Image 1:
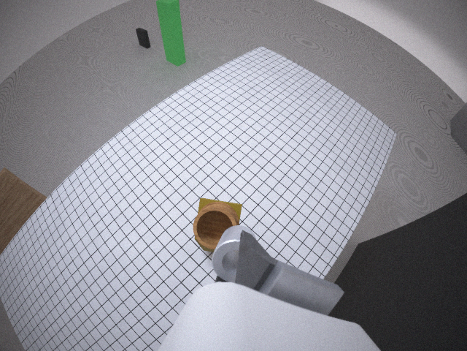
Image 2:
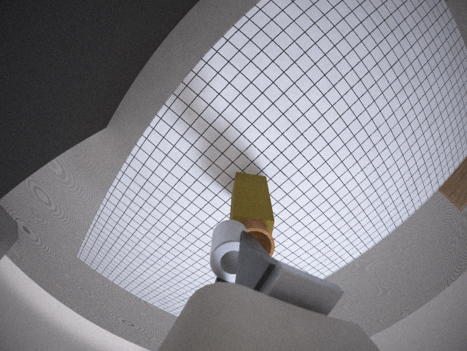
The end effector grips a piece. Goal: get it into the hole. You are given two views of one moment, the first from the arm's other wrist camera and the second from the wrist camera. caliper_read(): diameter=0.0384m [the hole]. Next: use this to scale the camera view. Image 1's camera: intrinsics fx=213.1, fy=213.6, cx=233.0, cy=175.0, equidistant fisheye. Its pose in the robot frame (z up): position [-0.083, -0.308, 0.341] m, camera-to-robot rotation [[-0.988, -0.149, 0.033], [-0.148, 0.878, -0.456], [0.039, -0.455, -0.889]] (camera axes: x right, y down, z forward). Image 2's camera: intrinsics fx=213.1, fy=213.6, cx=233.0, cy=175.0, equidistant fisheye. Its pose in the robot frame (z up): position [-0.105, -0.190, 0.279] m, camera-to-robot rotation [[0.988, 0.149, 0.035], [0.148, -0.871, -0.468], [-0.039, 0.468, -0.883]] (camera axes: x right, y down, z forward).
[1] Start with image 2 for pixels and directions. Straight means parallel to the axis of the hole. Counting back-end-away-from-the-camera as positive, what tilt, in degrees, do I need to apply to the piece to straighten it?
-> -2 degrees

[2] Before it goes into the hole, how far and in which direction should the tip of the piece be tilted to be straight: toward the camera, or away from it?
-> 2° away from the camera

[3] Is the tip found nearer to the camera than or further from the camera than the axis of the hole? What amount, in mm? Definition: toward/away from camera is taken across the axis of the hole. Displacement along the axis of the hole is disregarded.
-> Nearer, 18.6 mm

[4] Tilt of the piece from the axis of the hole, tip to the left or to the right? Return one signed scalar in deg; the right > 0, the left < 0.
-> -1
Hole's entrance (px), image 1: (214, 228)
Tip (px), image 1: (238, 242)
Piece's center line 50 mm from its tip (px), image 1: (236, 259)
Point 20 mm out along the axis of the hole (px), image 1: (212, 233)
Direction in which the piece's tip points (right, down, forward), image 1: [0.06, 0.05, 1.00]
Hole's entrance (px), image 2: (253, 247)
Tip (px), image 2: (230, 237)
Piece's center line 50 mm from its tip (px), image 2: (233, 257)
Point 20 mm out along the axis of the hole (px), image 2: (256, 255)
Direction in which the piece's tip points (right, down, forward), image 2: [-0.06, -0.06, 1.00]
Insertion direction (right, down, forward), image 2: [-0.03, -0.03, 1.00]

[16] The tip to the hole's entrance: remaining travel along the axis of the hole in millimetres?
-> Can't tell exactly at this size: about 0 to 10 mm. A closer look would help.
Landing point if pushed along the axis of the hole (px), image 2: (230, 236)
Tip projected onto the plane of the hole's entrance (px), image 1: (238, 241)

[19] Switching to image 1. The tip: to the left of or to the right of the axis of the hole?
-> Right

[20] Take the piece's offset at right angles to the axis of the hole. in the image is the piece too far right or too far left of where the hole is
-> too far right
